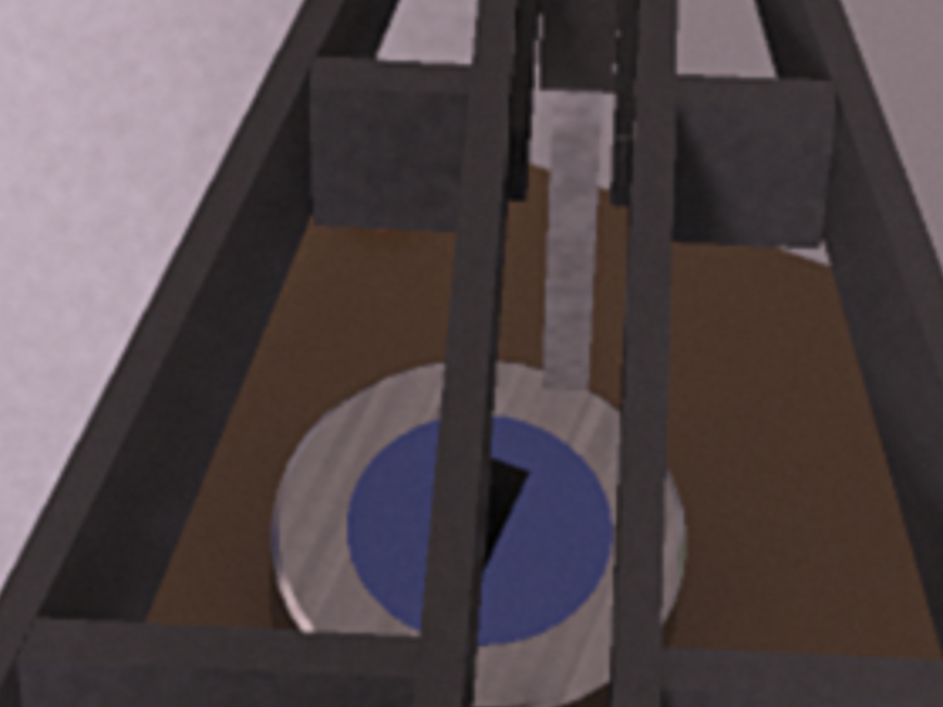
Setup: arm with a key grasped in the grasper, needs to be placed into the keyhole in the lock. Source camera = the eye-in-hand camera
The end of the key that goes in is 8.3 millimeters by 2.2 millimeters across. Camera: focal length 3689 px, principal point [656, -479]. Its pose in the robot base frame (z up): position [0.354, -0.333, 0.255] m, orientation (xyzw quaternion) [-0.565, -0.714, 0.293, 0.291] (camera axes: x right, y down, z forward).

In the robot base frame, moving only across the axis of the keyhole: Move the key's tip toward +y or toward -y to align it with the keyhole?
-y
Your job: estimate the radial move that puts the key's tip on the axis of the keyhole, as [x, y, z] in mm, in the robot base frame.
[-0.7, -3.7, 0.0]
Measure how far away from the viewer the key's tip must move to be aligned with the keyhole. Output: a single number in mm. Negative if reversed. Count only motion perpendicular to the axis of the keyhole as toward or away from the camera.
1.2
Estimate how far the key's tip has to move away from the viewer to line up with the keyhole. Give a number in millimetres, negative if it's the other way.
1.2
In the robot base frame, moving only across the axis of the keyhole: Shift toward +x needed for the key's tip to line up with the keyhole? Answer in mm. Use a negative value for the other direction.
-0.7
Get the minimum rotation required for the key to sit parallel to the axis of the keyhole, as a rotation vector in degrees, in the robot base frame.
[-3, 0, 0]
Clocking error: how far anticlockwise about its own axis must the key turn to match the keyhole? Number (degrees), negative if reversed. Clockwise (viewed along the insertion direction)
-18
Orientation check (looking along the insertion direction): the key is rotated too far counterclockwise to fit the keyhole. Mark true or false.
True
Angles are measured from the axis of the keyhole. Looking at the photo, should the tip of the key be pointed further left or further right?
It should be pointed further left.
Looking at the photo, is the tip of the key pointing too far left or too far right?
It's pointing too far right.
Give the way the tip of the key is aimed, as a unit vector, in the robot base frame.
[0.00, 0.04, -1.00]
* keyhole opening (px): [479, 527]
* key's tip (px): [567, 357]
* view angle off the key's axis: 37 degrees
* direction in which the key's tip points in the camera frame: [-0.04, 0.76, 0.65]
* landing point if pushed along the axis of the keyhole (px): [545, 553]
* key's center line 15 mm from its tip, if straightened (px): [589, 168]
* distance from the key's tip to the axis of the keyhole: 3.8 mm
